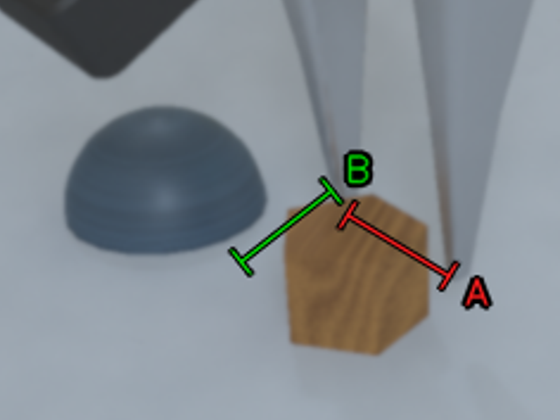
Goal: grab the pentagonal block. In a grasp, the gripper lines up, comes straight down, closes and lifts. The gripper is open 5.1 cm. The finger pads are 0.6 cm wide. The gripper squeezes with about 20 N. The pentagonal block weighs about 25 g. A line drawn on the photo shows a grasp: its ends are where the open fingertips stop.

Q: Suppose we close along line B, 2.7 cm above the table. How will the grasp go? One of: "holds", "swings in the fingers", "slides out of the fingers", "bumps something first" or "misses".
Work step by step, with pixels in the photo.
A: Open fingertips: [241, 261] and [331, 191]
Way in: clear.
The fingers overlap it by 0.4 cm from their tips.
They meet a corner or a slope.
That's too steep for friction to hold.
Answer: slides out of the fingers
